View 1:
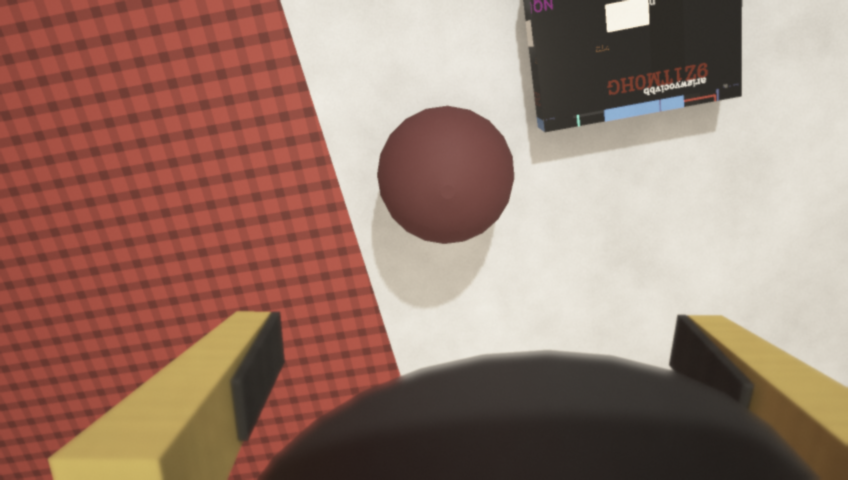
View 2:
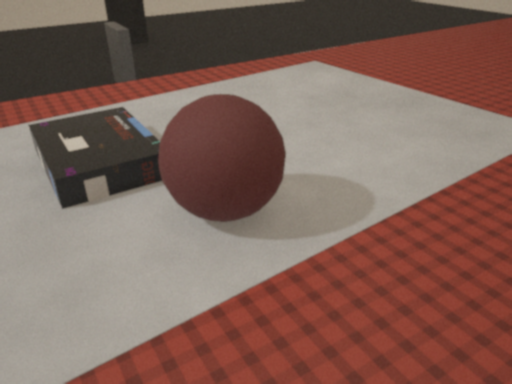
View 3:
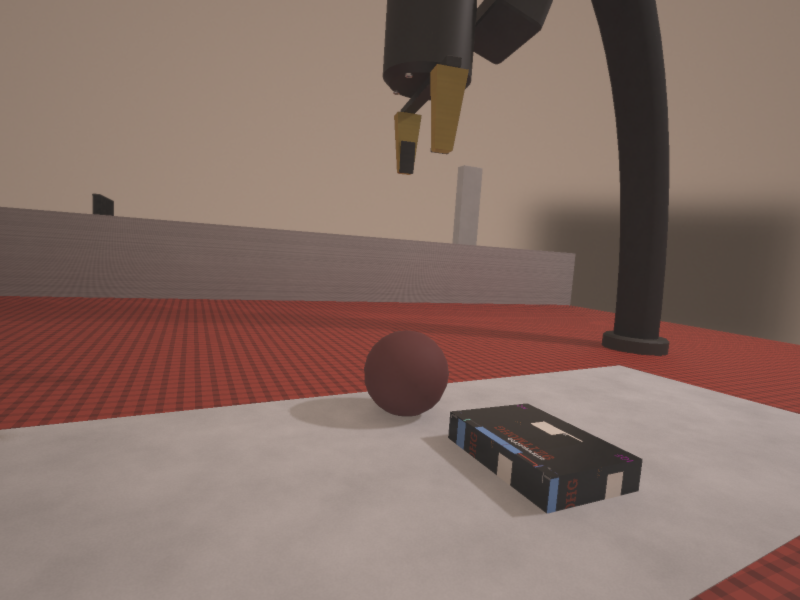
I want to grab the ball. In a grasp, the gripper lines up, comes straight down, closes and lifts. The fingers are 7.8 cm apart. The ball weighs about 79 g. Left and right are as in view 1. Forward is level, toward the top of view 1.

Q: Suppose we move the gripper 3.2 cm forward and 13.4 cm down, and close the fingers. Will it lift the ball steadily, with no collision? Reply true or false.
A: false
